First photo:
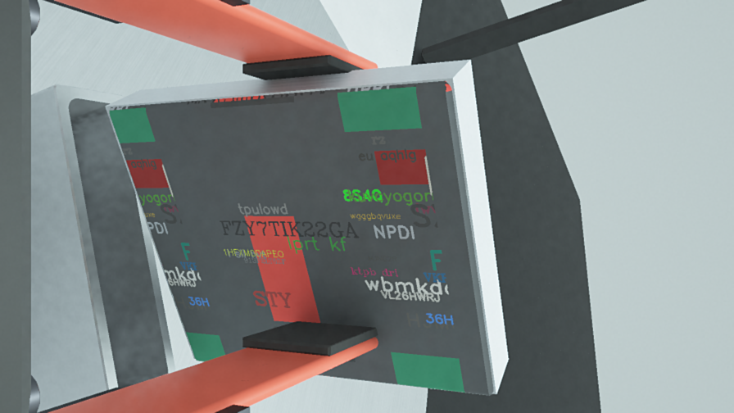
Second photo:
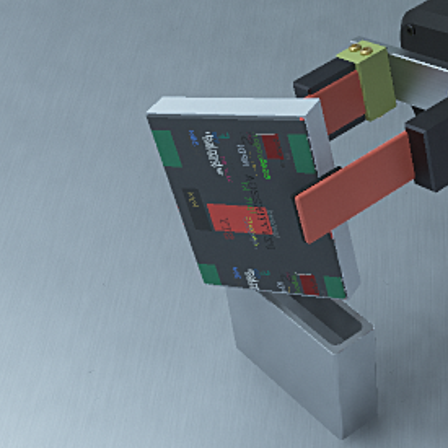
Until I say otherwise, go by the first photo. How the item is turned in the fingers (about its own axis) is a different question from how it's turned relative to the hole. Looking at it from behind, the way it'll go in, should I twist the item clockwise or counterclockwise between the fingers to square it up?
clockwise
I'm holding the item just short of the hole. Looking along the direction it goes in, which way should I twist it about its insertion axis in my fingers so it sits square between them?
Clockwise
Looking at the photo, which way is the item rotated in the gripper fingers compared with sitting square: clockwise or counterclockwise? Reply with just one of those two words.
counterclockwise
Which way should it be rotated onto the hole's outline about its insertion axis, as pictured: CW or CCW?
CW
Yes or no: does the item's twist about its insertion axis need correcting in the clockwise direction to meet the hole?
Yes
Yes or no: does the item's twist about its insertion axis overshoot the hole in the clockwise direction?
No
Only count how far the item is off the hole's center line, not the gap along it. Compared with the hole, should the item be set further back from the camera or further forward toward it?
Further forward
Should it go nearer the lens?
Yes
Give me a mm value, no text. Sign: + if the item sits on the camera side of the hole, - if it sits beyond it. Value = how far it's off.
-7.4
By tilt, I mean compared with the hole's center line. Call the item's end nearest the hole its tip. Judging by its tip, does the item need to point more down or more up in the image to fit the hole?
down
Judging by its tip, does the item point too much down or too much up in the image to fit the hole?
up
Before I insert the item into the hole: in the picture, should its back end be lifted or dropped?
Lifted
